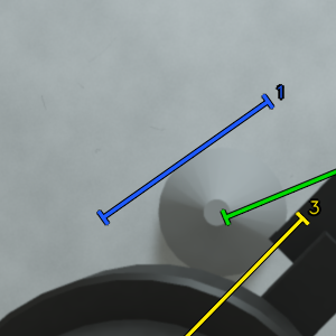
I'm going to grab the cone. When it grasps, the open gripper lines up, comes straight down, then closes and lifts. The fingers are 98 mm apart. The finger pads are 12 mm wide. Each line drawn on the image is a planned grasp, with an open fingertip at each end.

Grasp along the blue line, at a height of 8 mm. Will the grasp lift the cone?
No
